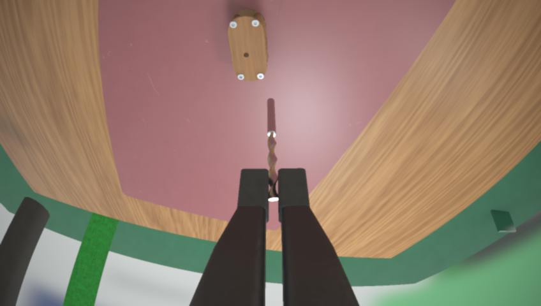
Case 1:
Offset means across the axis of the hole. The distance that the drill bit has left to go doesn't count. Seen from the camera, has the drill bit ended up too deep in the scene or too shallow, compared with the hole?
Too shallow
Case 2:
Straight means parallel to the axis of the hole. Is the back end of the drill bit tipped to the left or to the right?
right
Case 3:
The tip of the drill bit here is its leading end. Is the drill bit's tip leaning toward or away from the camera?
It's leaning away from the camera.
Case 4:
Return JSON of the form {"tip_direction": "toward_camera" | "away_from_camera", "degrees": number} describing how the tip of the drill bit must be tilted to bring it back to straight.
{"tip_direction": "toward_camera", "degrees": 6}
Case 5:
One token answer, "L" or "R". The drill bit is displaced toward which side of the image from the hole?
R
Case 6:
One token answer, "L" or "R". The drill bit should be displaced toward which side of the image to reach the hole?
L
